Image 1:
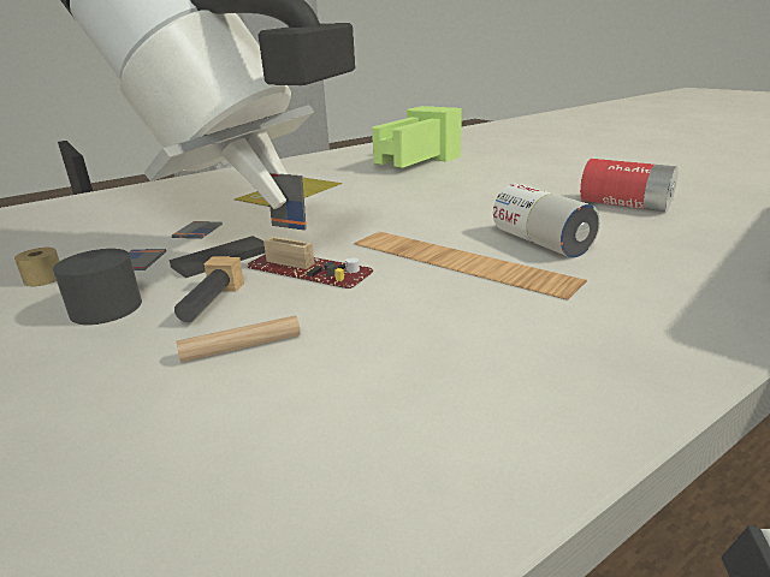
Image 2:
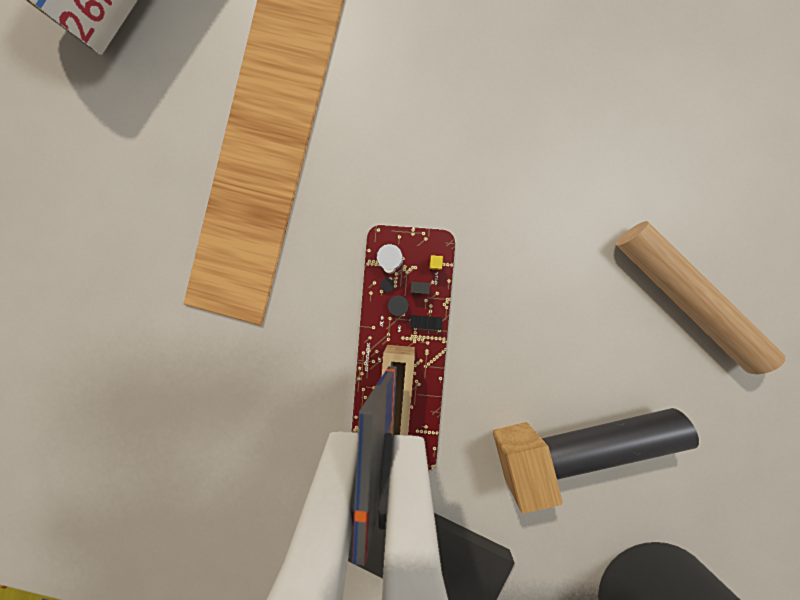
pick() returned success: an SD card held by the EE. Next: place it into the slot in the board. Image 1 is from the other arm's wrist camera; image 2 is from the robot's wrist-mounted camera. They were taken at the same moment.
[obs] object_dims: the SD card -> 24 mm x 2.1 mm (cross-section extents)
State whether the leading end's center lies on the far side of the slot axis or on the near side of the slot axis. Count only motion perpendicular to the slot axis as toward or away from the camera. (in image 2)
near side
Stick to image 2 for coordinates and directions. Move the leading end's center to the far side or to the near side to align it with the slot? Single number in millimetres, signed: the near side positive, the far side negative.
-1.8
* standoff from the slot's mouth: 9.2 mm
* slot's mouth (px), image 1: (287, 242)
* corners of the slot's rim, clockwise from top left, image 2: (390, 361), (405, 362), (398, 455), (383, 453)
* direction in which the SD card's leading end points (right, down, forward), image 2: [0.11, -0.02, 0.99]
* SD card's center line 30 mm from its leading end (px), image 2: (364, 482)
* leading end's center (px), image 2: (390, 413)
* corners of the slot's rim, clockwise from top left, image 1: (268, 240), (273, 238), (307, 243), (302, 246)
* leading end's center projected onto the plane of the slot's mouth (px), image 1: (290, 242)
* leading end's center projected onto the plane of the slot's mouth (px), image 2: (392, 401)
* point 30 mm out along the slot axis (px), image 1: (281, 194)
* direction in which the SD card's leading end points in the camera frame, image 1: [0.02, 0.92, 0.39]
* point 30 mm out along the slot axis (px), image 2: (384, 464)
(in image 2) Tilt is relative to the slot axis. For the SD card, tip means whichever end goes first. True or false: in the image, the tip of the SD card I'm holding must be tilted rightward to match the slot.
False
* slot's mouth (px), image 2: (394, 408)
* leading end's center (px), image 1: (288, 227)
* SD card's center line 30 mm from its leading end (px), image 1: (284, 177)
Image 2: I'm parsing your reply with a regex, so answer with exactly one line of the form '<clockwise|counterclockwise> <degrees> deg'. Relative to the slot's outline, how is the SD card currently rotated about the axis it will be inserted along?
counterclockwise 2 deg
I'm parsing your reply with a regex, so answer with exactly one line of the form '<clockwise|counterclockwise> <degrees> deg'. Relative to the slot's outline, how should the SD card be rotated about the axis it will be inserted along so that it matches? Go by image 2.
clockwise 2 deg
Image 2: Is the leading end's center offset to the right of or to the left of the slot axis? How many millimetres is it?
left, 0.9 mm
